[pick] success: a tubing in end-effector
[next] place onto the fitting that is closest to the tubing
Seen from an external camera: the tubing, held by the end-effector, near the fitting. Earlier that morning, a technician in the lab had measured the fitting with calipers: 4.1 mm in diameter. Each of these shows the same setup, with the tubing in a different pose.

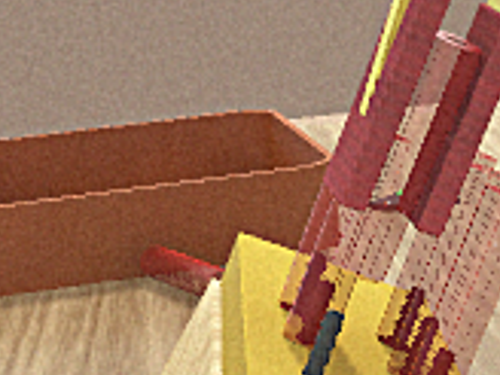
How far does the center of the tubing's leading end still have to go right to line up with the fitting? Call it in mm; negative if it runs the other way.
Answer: -0.8
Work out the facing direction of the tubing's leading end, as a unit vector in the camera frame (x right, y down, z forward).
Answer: [-0.38, 0.85, 0.37]

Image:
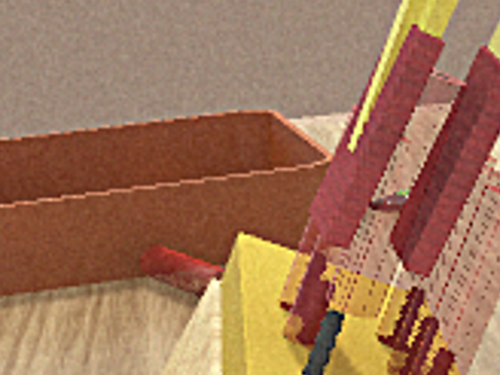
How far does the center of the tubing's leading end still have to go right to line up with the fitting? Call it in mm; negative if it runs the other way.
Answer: -2.2
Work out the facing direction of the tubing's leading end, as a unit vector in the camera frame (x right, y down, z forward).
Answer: [-0.35, 0.88, 0.32]

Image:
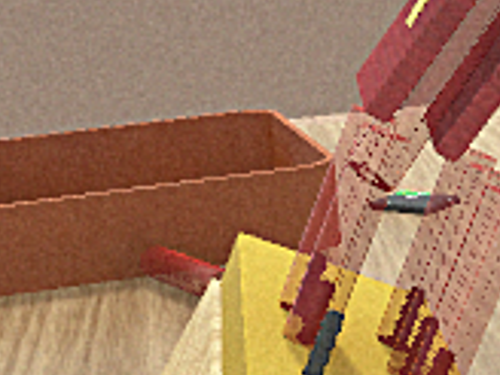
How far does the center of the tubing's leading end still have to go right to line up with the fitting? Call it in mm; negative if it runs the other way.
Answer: 3.3
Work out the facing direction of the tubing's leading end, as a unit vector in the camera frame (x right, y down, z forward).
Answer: [-0.55, 0.76, 0.35]

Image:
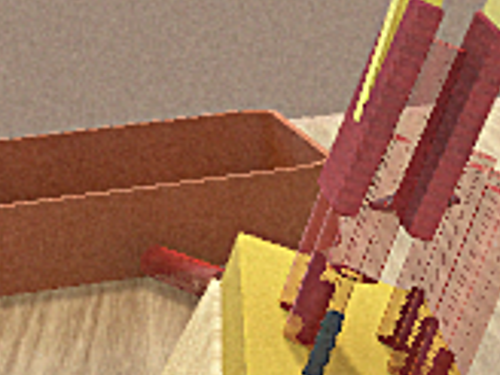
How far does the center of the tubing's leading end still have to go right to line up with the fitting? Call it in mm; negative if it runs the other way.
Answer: 0.0
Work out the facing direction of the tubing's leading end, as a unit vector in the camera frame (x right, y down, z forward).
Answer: [-0.36, 0.89, 0.27]

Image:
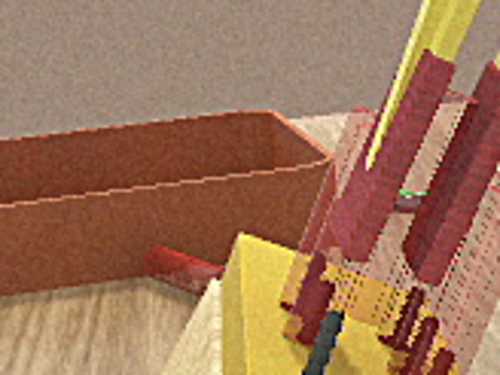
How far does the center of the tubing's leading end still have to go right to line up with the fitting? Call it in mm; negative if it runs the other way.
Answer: -4.4
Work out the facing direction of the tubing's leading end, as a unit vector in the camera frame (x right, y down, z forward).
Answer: [-0.37, 0.88, 0.30]
